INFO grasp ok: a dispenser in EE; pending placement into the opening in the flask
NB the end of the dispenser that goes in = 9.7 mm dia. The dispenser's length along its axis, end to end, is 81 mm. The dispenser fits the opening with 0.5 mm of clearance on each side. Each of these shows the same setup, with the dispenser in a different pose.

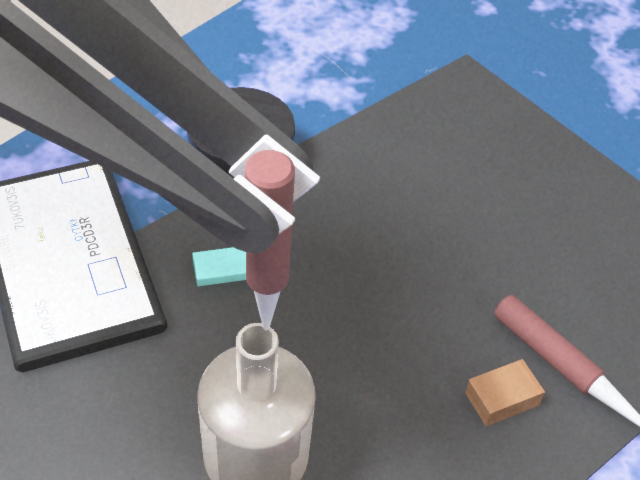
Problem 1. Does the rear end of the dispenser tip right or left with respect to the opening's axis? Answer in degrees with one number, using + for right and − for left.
0
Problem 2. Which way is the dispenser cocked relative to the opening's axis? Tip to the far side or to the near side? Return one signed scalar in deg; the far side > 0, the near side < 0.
0

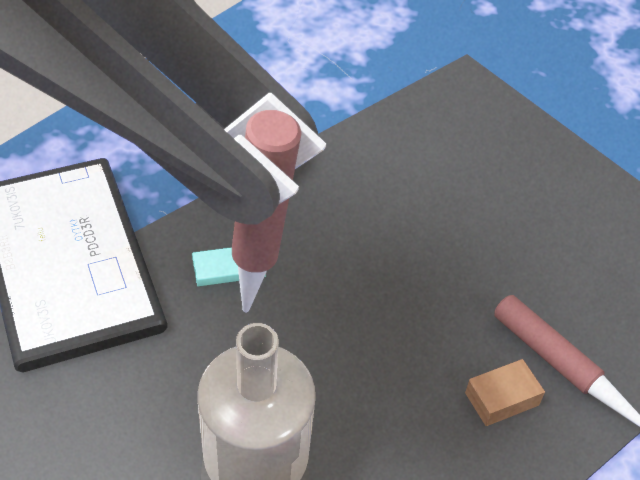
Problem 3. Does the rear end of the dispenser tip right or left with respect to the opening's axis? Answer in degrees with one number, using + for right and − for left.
5
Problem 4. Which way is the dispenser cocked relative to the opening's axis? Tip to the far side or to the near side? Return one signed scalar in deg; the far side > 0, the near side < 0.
1

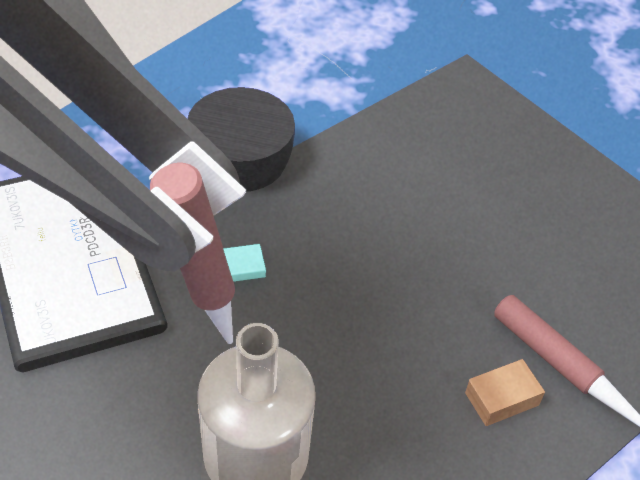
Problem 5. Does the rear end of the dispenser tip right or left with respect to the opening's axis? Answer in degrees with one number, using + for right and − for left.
-8
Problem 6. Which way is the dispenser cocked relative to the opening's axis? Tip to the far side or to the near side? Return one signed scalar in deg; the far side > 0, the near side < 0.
1

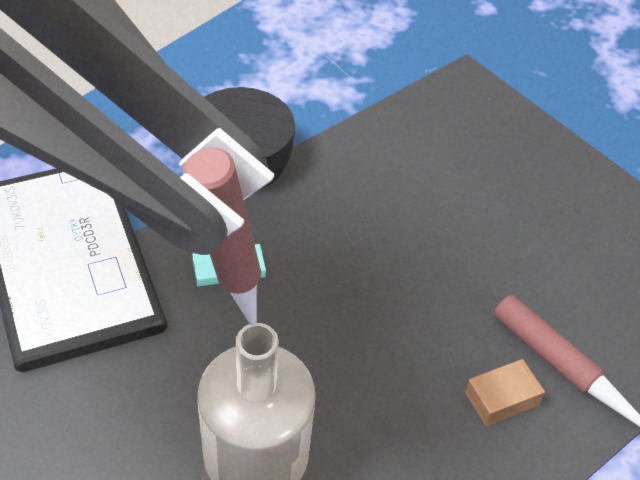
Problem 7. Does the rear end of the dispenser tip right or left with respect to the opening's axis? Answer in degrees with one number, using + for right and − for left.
-8
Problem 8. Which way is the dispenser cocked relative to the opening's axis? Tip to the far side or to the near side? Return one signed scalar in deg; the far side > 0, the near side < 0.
2
